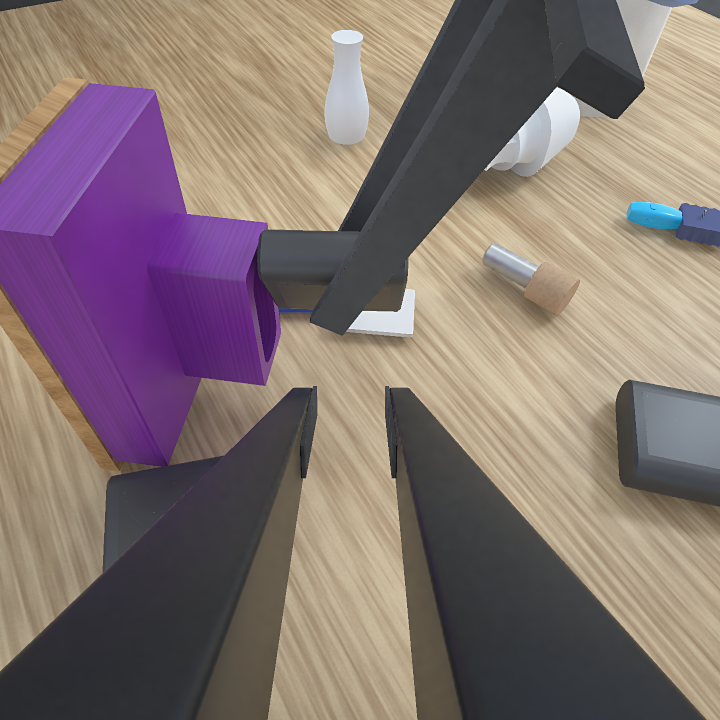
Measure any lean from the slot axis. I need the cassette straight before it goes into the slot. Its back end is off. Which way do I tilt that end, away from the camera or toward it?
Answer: Toward the camera.

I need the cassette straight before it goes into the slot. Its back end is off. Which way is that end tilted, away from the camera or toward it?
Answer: Away from the camera.

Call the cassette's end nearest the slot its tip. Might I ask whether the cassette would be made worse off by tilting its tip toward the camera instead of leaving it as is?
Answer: Yes

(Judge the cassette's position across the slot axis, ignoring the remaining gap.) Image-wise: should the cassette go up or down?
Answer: Down

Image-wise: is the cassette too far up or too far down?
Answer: Too far up

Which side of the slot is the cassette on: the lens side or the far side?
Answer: the lens side

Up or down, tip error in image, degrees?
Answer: Down 5.1°
